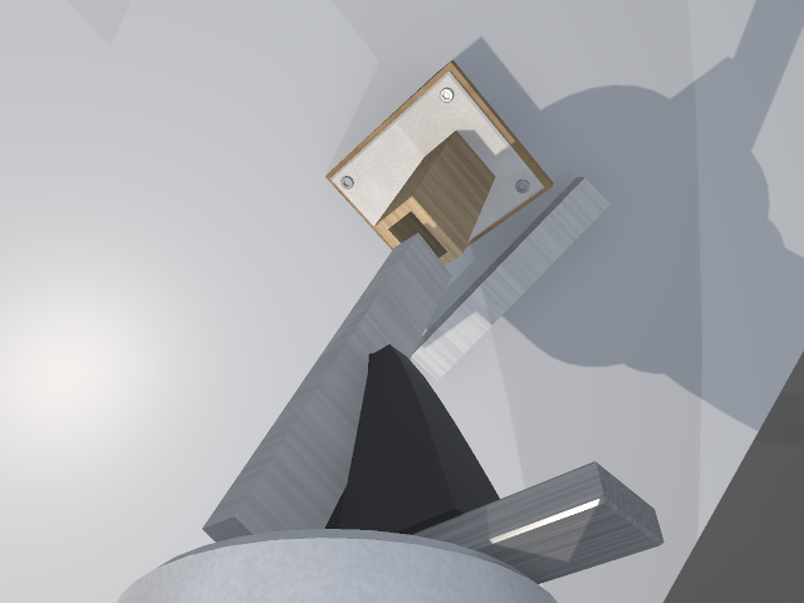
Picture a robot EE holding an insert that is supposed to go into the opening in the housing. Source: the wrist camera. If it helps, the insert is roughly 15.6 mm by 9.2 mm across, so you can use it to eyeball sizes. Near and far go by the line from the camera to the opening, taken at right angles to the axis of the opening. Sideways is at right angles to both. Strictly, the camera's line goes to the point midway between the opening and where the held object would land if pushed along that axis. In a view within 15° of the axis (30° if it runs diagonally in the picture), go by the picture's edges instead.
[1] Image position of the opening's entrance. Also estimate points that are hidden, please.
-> (417, 240)
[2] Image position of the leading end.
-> (423, 261)
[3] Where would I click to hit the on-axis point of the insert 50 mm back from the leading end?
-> (359, 369)
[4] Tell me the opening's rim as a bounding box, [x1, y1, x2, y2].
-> [387, 210, 447, 269]
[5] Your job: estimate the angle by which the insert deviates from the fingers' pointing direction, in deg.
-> 21.3°
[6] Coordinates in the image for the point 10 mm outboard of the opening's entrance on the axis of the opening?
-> (408, 256)
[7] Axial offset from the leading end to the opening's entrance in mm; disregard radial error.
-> 6.9 mm
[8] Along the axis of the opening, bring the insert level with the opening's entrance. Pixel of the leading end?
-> (428, 250)
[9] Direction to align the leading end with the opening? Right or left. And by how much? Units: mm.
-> Left, 4.2 mm
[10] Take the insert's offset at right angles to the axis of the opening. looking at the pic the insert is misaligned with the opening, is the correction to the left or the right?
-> to the left
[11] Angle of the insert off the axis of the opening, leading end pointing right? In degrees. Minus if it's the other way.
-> +1.6
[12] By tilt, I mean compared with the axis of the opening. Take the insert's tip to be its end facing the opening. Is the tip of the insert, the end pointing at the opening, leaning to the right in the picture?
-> Yes
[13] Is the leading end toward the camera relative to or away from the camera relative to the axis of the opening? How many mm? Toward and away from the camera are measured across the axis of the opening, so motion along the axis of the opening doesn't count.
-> Away, 1.2 mm
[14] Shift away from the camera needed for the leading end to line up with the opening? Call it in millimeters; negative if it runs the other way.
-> -1.2
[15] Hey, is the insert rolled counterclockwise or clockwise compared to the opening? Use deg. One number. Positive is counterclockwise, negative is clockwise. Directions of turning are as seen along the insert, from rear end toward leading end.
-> -3.8
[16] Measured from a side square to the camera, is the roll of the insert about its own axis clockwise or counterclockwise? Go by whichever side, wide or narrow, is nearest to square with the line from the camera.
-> Clockwise
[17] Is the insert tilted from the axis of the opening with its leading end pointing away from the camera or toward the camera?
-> Toward
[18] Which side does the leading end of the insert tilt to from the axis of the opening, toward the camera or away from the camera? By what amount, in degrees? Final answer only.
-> Toward, 3.5°
